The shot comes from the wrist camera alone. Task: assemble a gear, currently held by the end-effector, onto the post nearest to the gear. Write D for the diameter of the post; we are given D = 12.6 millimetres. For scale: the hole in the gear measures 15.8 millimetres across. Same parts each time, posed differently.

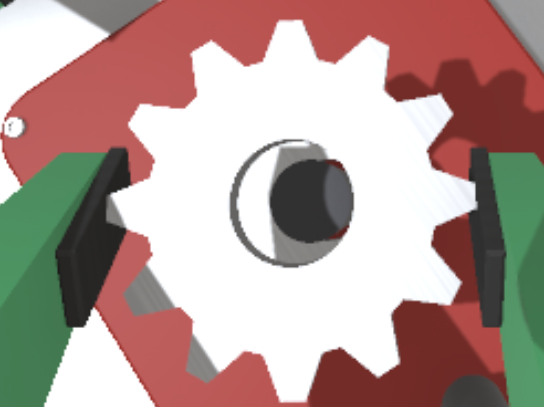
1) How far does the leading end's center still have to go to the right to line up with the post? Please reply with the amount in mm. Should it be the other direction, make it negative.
0.0
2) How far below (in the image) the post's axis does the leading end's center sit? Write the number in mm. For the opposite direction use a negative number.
0.0
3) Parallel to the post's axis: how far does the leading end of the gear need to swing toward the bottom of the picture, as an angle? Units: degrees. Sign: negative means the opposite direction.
0
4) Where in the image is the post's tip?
(310, 200)

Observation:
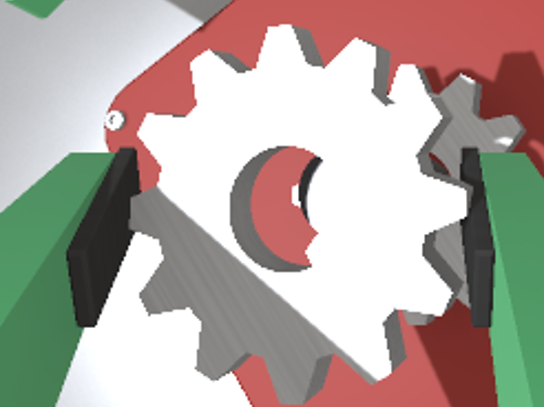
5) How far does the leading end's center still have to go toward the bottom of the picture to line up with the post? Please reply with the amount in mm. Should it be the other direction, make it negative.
-1.5
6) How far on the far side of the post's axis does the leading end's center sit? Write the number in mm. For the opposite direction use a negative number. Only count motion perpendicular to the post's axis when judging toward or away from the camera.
2.2
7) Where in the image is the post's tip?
(339, 191)

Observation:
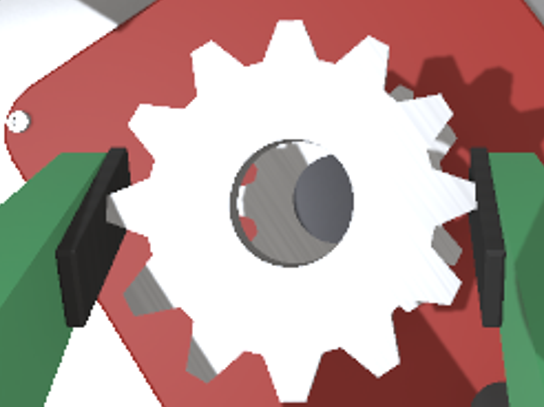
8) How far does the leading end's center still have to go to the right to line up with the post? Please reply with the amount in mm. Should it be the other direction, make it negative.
4.6
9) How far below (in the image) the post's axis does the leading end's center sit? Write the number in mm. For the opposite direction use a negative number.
0.4
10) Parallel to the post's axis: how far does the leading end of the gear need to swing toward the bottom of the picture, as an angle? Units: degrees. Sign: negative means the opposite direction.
0
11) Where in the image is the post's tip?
(336, 198)

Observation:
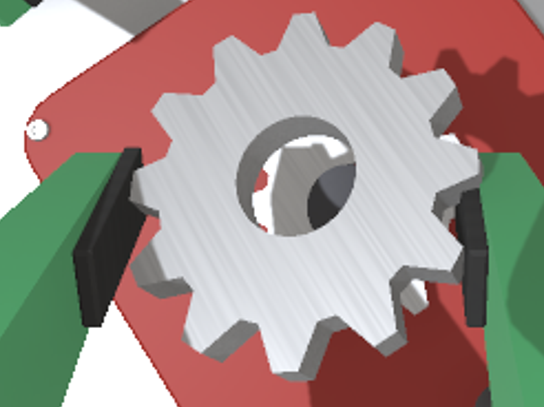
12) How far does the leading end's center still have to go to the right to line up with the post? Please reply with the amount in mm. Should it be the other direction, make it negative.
4.2
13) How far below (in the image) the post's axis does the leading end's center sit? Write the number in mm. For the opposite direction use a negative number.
-2.1
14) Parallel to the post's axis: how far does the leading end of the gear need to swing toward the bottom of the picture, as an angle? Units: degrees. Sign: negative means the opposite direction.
-18
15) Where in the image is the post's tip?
(348, 206)

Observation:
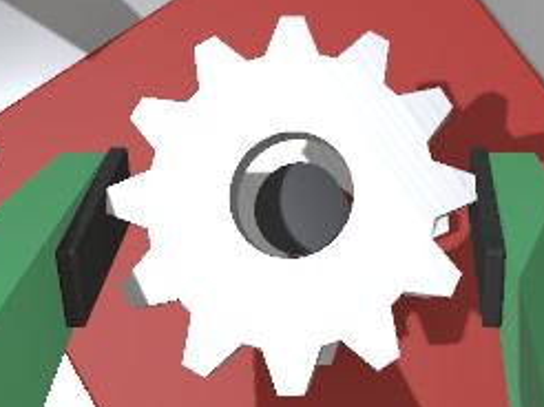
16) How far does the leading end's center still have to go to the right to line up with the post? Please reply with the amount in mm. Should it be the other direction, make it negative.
-0.3
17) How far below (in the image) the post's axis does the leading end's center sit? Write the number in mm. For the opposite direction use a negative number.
-0.5
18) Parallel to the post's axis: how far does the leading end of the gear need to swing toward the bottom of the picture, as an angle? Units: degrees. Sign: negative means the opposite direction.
0
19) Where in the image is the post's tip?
(299, 207)

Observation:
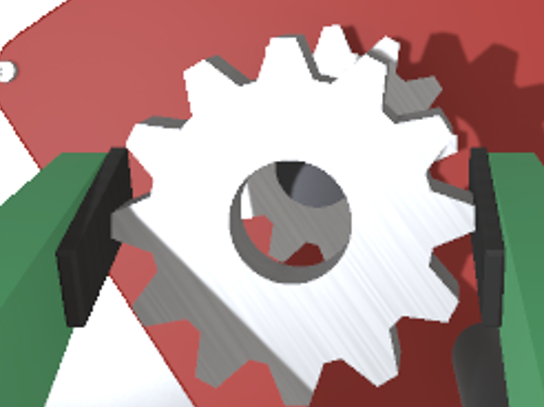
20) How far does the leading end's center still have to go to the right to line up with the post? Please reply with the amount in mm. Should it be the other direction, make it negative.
1.6
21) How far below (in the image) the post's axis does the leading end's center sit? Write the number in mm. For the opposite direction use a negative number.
5.1
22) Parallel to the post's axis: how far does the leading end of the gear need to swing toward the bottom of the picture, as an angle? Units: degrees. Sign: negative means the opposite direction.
8
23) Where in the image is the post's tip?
(317, 163)

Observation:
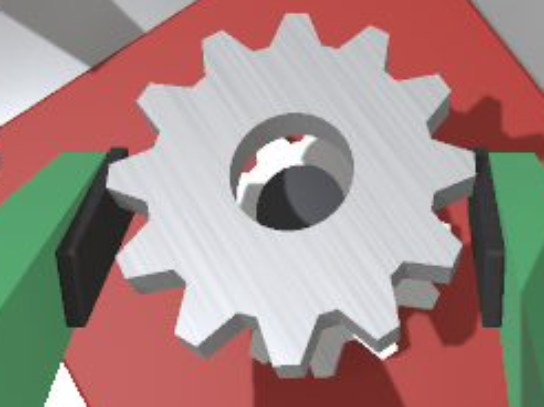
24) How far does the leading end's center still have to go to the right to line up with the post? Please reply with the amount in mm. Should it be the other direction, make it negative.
-0.1
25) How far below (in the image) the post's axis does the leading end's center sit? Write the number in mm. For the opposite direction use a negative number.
-1.6
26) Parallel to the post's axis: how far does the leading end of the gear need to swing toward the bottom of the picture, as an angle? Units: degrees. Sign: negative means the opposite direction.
-13
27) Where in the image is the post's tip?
(301, 209)

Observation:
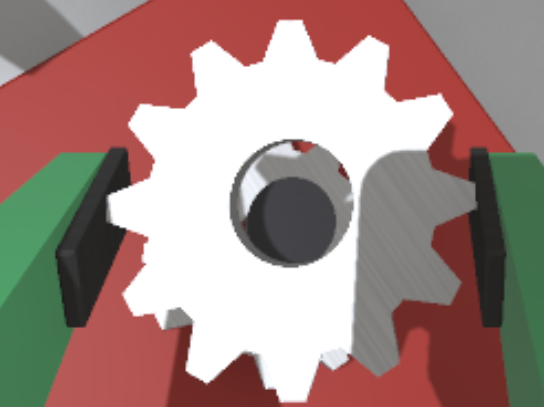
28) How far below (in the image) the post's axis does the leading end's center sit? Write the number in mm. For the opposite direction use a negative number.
-1.6
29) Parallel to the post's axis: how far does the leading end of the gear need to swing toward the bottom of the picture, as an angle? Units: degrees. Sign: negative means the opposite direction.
8
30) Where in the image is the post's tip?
(291, 221)
